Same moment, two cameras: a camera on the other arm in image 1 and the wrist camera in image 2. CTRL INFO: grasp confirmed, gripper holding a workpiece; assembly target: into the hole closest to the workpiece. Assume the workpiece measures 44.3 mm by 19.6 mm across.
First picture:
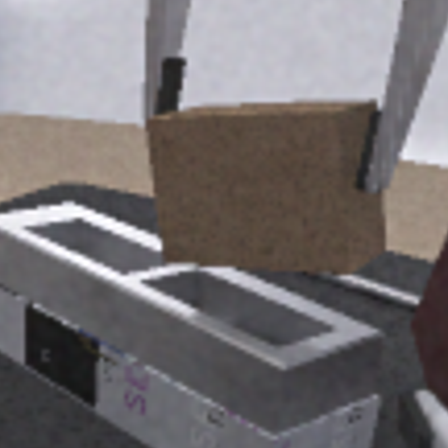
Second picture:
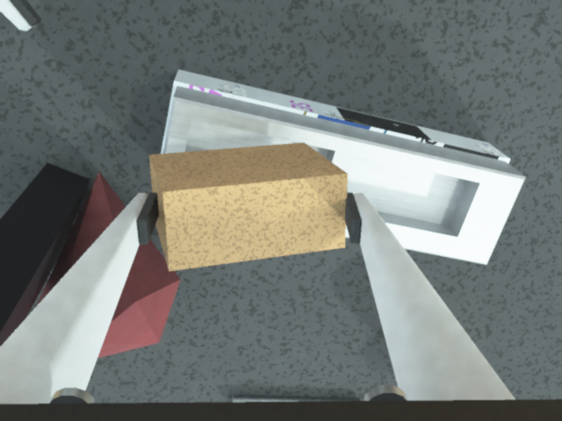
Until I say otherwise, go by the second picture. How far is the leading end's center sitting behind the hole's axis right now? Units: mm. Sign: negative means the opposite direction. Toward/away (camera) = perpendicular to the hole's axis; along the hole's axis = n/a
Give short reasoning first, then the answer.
The second picture: leading end at (230, 181), hole at (257, 165)
The first picture: leading end at (273, 256), hole at (234, 304)
Let g be the gap along the axis, d the offset away from the second picture's camera, and s the offset to the right in the second picture
s ≈ -8.3 mm
In the second picture it looks 3.3 mm out along the axis: 0.34 g + 0.94 d + 0.06 s = 3.3
In the first picture it looks 11.2 mm out along the axis: 0.94 g + 0.32 d + 0.15 s = 11.2
Solving: g = 13.5 mm, d = -0.9 mm
Answer: -0.9
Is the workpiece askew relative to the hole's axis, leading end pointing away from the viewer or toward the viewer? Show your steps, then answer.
Leading end at (230, 181)
30 mm back along its center line: (257, 217)
If it were straight, that would be at (231, 226)
The difference has a component of 5.6 px toward the viewer
At about 3.75 px/mm, that's 5.6 / 3.75 = 1.5 mm
Its rear end leans asin(1.5 / 30) = 3° that way, so its leading end points away from the viewer
Answer: away
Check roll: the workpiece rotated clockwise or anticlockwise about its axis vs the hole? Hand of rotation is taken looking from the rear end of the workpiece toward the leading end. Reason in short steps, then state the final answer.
Across its leading end, its midline runs from (152, 188) to (303, 174)
Matched to the hole, that would run from (152, 170) to (301, 191)
So it's rolled about 14° anticlockwise
Answer: anticlockwise
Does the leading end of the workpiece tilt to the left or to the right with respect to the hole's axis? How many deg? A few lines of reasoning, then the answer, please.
Leading end at (230, 181)
30 mm back along its center line: (257, 217)
If it were straight, that would be at (231, 226)
The difference has a component of 26.7 px to the right
At about 4.16 px/mm, that's 26.7 / 4.16 = 6.4 mm
Its rear end leans asin(6.4 / 30) = 12° that way, so its leading end points to the left
Answer: left, 12°
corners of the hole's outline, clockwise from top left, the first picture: (135, 281), (199, 267), (340, 329), (277, 348)
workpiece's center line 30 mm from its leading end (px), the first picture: (260, 119)
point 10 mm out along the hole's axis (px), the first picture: (239, 262)
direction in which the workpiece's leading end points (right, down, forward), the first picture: [0.11, 0.90, 0.41]
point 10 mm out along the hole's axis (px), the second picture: (259, 177)
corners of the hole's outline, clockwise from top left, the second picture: (191, 118), (335, 150), (317, 209), (179, 181)
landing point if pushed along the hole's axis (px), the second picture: (230, 165)
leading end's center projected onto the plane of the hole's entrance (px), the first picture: (266, 314)
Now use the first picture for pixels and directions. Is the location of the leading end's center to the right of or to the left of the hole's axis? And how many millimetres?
right, 7.3 mm
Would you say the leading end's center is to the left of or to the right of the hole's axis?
right
